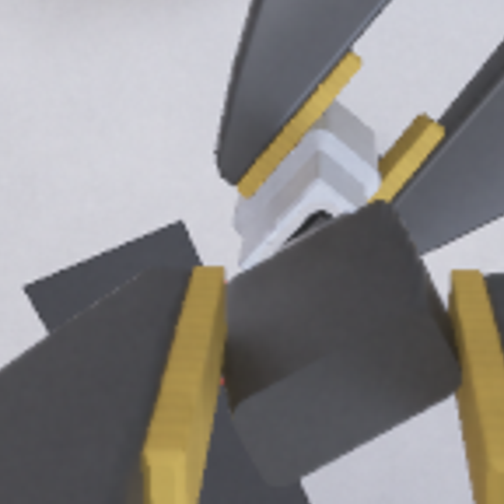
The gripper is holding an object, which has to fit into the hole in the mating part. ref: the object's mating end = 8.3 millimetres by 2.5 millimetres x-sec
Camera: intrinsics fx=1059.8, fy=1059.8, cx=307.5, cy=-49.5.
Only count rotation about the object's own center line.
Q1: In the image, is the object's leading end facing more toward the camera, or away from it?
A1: Away

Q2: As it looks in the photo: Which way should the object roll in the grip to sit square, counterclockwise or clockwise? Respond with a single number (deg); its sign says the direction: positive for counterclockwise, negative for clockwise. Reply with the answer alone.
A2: -28.2
